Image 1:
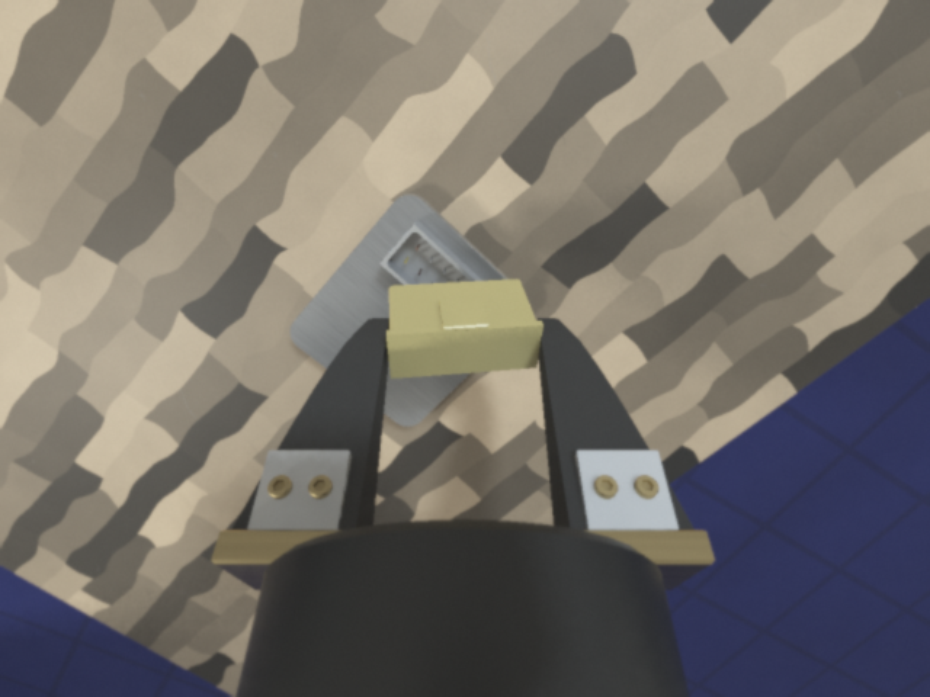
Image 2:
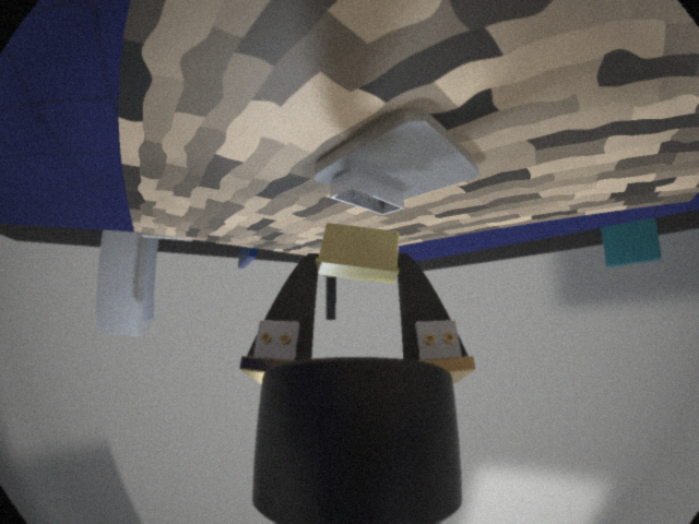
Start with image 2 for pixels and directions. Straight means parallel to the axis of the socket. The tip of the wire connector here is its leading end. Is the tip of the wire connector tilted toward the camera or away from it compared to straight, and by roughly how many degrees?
Away from the camera, 19°
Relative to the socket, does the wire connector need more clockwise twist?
Yes.
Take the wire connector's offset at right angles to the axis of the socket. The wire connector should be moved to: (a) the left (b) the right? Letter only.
b
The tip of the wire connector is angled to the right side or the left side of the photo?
It is angled to the right side.
